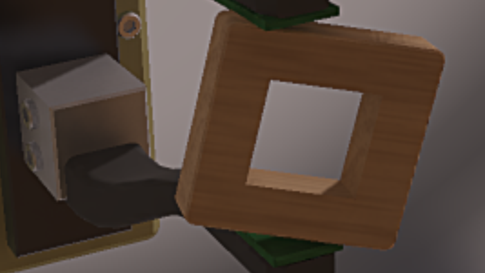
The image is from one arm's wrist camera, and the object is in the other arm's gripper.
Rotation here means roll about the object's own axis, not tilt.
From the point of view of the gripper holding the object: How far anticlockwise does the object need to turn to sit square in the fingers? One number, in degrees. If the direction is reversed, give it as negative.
-15
